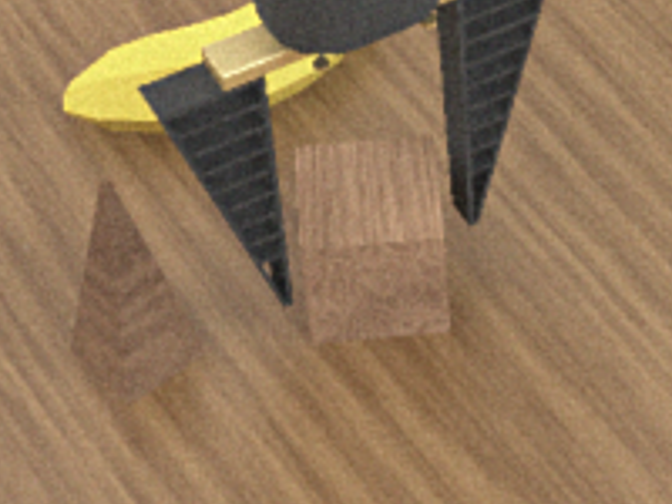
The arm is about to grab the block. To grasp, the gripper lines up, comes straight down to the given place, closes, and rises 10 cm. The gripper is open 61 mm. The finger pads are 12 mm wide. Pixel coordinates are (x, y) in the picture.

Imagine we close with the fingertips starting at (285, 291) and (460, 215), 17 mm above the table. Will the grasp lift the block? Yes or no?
Yes
